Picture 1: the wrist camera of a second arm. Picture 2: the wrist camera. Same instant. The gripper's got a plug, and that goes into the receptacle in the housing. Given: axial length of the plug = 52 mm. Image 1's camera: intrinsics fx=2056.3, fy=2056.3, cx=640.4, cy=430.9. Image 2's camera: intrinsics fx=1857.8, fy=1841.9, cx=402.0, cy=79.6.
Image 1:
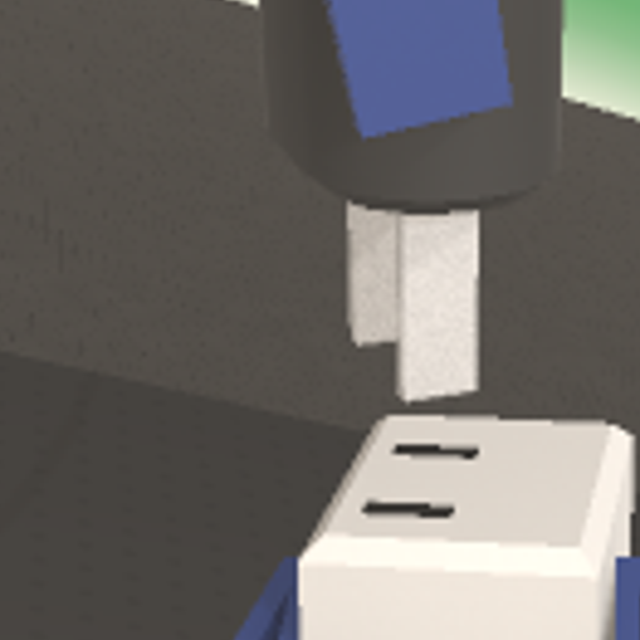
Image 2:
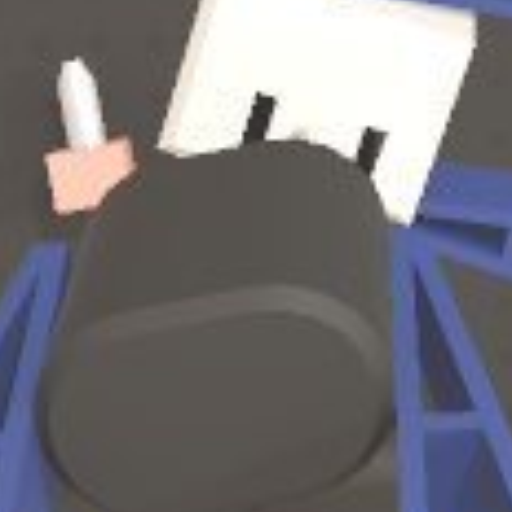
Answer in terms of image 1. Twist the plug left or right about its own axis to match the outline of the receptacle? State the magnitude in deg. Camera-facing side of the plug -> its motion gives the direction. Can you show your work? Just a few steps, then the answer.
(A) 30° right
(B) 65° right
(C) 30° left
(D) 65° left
Across its leading end, its midline runs from [376, 372] to [447, 362]
Matched to the receptacle, that would run from [375, 364] to [449, 369]
So it's rolled about 30° right
Answer: C

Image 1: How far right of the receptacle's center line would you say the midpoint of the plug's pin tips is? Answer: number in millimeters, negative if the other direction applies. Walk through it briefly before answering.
Leading end at [412, 367], receptacle at [422, 479]
Gap along the axis ≈ 7.7 mm
Pushed straight in, it lands at [414, 451]
Its miss has a component of 7.0 px left
Scale that way ≈ 11.9 px/mm
Offset = 7.0 / 11.9 = 0.6 mm
Answer: -0.6

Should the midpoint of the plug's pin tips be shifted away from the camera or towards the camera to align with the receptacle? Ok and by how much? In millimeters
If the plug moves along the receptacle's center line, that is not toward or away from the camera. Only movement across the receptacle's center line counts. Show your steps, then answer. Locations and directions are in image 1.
Image 1: leading end at [412, 367], receptacle at [422, 479]
Image 2: leading end at [247, 165], receptacle at [312, 140]
Let g be the gap along the axis, d the offset away from image 1's camera, and s the offset to the right in image 1
s ≈ -0.6 mm
In image 1 it looks 9.5 mm out along the axis: 0.92 g + 0.38 d = 9.5
In image 2 it looks -6.3 mm across the axis (right is positive): -0.99 d - 0.1 s = -6.3
Solving: g = 7.7 mm, d = 6.4 mm
Answer: Towards, 6.4 mm

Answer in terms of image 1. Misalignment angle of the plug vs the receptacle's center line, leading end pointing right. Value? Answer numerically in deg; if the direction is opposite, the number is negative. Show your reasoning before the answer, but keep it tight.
Leading end at [412, 367]
10 mm back along its center line: [411, 255]
If it were straight, that would be at [409, 253]
The difference has a component of 1.5 px right
At about 12.17 px/mm, that's 1.5 / 12.17 = 0.1 mm
Its back end leans asin(0.1 / 10) = 1° that way, so its leading end points left
Answer: -1

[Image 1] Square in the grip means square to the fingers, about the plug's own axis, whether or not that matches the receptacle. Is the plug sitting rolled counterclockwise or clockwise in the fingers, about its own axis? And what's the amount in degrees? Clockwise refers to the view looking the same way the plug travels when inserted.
Counterclockwise, 10°

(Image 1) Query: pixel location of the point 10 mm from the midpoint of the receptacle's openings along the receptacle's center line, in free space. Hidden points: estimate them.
[419, 366]

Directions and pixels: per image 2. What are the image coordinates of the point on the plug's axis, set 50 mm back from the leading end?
[215, 401]

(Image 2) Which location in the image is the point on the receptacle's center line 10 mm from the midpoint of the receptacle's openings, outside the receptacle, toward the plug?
[304, 176]

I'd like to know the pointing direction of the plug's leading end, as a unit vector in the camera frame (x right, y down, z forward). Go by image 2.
[-0.03, -0.35, 0.94]

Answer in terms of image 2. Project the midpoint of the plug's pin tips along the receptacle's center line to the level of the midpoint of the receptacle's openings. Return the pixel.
[255, 138]
